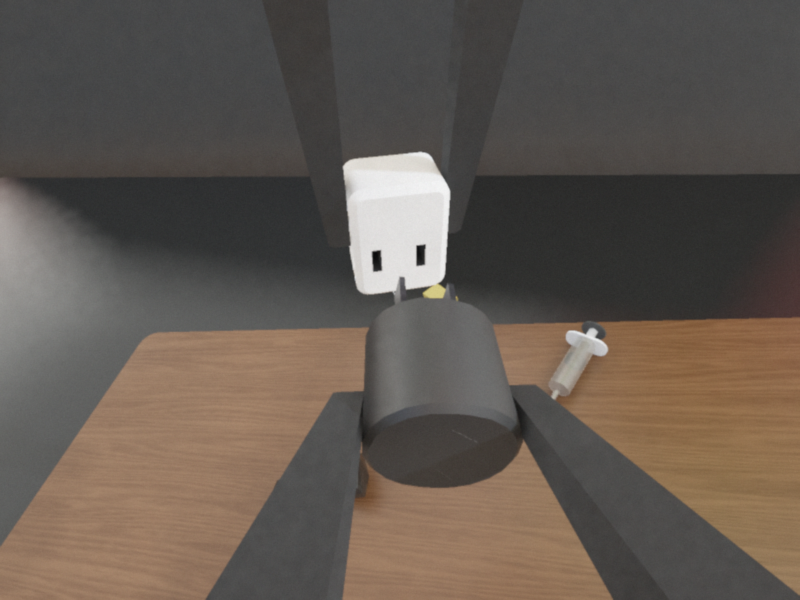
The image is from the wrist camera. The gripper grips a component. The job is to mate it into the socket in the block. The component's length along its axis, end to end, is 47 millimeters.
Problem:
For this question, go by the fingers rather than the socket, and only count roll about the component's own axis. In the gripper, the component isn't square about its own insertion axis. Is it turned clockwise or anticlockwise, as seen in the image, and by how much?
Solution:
clockwise, 13°
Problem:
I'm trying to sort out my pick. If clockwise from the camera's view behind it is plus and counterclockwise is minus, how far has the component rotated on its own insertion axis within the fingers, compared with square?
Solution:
13°
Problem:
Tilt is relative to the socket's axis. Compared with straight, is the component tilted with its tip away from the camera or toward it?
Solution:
It's tilted with its tip away from the camera.
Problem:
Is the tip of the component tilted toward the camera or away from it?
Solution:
away
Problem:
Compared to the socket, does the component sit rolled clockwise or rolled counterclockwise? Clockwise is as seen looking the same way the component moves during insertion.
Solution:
clockwise
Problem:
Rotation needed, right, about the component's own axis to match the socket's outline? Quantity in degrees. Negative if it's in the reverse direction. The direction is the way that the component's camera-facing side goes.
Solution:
-13
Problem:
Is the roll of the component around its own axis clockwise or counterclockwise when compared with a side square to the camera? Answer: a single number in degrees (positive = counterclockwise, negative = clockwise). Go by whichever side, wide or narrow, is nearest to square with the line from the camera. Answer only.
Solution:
-19
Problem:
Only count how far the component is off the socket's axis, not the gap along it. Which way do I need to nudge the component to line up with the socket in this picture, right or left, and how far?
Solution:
Left, 3.7 mm
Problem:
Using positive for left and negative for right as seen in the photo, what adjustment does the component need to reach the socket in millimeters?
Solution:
+3.7 mm
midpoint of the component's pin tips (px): (423, 288)
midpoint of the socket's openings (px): (399, 258)
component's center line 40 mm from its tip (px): (438, 420)
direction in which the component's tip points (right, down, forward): [-0.03, -0.65, 0.76]
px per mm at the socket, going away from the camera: 2.8
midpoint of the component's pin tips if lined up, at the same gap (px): (410, 293)
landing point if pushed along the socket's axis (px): (411, 253)
